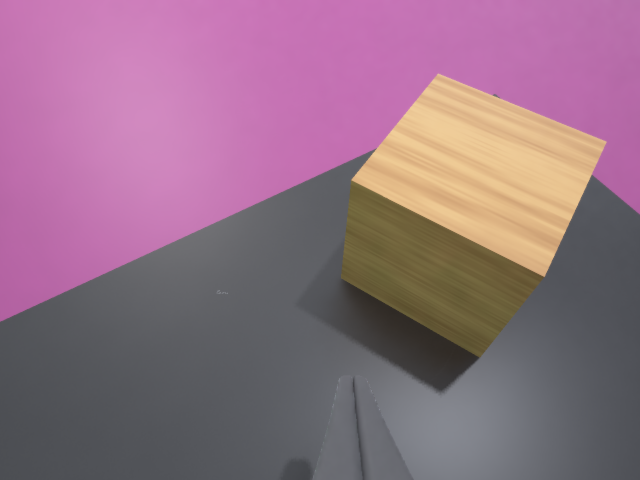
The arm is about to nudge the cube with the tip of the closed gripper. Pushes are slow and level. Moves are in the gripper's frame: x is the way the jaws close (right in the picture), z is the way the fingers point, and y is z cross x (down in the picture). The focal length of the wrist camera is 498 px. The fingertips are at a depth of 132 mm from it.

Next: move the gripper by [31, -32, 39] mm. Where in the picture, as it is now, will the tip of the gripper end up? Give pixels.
[447, 230]

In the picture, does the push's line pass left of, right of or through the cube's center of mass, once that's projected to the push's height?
Through it

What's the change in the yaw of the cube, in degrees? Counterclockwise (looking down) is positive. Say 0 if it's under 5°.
0
